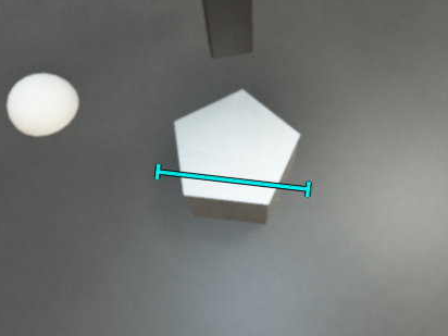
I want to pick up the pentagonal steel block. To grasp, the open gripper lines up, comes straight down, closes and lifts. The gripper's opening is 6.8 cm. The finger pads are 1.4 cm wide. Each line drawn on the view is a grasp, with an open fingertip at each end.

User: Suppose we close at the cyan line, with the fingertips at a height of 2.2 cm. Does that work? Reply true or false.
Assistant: true
